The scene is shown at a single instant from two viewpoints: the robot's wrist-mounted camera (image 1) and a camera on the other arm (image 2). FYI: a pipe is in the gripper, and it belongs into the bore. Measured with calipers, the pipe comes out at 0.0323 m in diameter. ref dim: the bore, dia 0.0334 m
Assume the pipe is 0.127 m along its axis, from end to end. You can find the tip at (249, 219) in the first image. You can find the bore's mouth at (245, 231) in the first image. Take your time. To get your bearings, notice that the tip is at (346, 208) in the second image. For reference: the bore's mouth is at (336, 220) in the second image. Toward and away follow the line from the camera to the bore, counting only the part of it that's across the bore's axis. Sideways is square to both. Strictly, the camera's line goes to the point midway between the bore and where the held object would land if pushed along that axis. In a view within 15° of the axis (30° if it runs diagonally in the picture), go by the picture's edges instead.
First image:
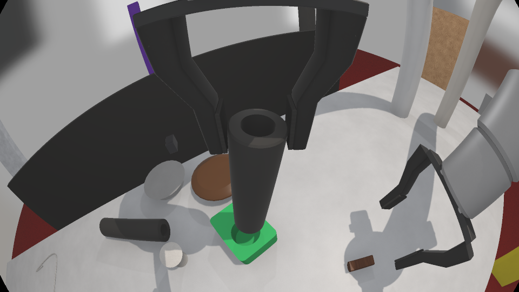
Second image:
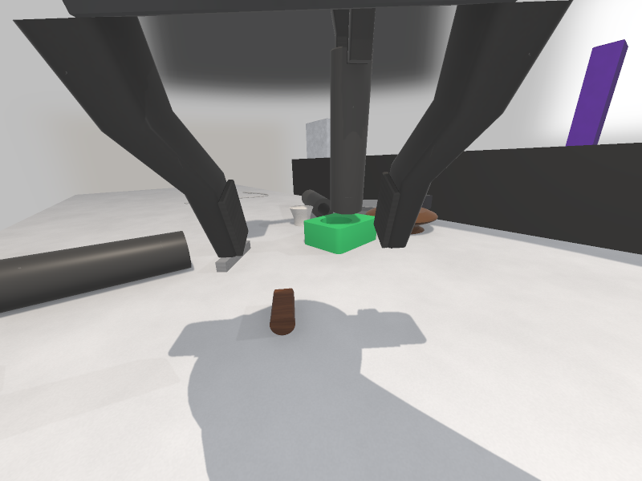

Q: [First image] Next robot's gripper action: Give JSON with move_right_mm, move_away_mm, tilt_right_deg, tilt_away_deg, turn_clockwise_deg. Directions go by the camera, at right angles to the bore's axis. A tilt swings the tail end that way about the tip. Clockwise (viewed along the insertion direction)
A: {"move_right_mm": -10.1, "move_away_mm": -5.1, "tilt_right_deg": -10, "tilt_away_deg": 6, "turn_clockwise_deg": 0}
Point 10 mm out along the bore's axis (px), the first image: (243, 228)
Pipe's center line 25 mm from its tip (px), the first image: (250, 210)
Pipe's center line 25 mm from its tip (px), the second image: (346, 183)
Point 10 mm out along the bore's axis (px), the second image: (336, 210)
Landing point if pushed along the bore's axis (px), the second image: (345, 221)
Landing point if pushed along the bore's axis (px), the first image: (251, 224)
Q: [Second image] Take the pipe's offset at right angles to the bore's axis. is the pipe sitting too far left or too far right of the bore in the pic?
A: too far right
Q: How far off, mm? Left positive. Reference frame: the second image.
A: -10 mm
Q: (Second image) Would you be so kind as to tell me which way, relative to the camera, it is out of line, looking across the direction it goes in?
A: Toward the camera
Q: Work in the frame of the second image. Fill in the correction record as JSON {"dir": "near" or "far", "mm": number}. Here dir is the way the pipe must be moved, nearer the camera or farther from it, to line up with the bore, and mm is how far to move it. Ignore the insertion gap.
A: {"dir": "far", "mm": 5}
